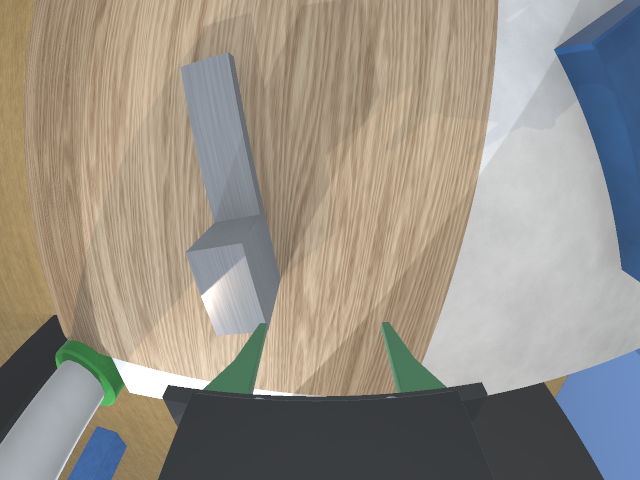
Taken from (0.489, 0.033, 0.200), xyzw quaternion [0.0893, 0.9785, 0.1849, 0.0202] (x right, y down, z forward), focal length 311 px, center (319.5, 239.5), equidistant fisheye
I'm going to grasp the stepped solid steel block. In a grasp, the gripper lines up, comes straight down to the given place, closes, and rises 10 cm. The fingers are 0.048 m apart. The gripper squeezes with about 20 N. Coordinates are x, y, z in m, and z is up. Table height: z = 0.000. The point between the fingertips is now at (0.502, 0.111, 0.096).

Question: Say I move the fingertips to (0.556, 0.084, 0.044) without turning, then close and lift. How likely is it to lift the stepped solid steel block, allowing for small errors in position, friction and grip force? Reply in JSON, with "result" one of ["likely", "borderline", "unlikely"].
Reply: {"result": "likely"}

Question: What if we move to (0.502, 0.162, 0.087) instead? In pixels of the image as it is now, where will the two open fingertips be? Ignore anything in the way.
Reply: (296, 389) and (385, 387)

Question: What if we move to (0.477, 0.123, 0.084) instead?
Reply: (330, 323) and (429, 319)
